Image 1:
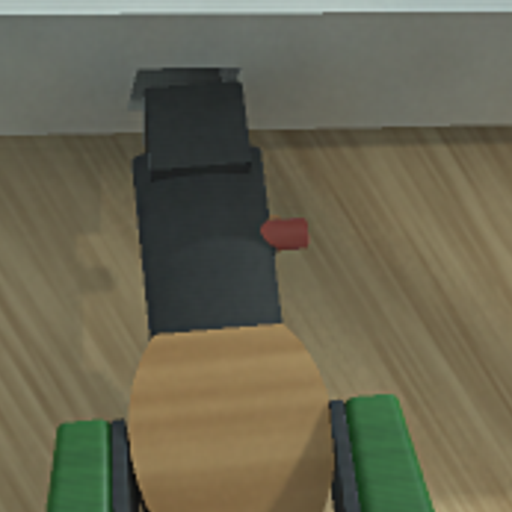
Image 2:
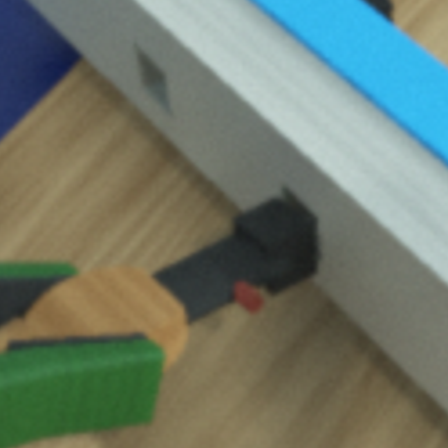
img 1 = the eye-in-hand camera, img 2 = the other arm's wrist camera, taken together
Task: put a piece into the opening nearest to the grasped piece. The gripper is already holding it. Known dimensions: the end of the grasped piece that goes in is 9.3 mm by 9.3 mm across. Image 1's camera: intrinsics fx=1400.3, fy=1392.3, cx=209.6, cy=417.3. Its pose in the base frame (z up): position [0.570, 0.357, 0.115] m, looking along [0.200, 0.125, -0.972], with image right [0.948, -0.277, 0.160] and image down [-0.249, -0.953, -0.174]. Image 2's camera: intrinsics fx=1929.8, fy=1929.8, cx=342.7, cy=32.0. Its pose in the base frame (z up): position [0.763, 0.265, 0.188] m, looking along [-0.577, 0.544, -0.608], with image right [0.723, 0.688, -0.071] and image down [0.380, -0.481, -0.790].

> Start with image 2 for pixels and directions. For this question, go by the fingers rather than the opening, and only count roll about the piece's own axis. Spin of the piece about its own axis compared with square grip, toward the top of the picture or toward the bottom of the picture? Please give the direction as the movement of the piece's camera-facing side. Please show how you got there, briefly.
Across its tip, its midline runs from (295, 210) to (301, 256)
Square in the fingers, that would run from (294, 209) to (303, 258)
So it's rolled about 5° toward the bottom of the picture
Final answer: down
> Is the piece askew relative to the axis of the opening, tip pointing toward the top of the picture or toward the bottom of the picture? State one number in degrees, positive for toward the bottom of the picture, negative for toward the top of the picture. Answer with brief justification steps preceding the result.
Tip at (298, 233)
30 mm back along its center line: (126, 321)
If it were straight, that would be at (125, 326)
The difference has a component of 4.1 px toward the top of the picture
At about 7.02 px/mm, that's 4.1 / 7.02 = 0.6 mm
Its back end leans asin(0.6 / 30) = 1° that way, so its tip points toward the bottom of the picture
Final answer: 1
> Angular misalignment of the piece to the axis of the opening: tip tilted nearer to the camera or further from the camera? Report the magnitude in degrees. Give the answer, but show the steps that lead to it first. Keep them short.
If it were straight, the piece would be seen about 69° from end-on
It's seen about 66° from end-on
Its back end leans 69 - 66 = 3° nearer to the camera, so its tip points further from the camera
Final answer: 3° further
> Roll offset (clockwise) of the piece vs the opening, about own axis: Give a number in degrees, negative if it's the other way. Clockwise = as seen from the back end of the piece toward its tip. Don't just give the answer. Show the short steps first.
Across its tip, its midline runs from (295, 210) to (301, 256)
Matched to the opening, that would run from (297, 211) to (299, 255)
So it's rolled about 6° anticlockwise
Final answer: -6
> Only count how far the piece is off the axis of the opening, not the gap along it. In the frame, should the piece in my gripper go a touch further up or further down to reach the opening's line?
up
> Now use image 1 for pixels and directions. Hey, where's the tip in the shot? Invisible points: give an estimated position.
(190, 104)
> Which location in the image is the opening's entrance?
(182, 89)
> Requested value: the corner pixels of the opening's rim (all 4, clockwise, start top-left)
(137, 68), (241, 67), (224, 108), (126, 109)
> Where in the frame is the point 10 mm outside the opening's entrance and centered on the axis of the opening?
(191, 188)
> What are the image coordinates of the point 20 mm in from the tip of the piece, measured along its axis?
(213, 301)
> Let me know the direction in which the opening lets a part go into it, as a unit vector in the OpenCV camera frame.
[-0.09, -0.98, 0.16]
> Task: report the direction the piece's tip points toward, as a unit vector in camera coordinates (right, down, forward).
[-0.11, -0.97, 0.20]
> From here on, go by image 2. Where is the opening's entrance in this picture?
(300, 222)
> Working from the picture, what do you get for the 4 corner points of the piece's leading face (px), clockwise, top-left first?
(278, 197), (312, 223), (318, 270), (285, 243)
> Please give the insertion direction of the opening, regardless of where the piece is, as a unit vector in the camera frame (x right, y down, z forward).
[0.82, -0.40, 0.42]
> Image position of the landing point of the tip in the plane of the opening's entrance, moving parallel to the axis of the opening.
(304, 230)
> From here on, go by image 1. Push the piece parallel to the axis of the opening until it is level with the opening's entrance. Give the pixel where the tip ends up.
(189, 93)
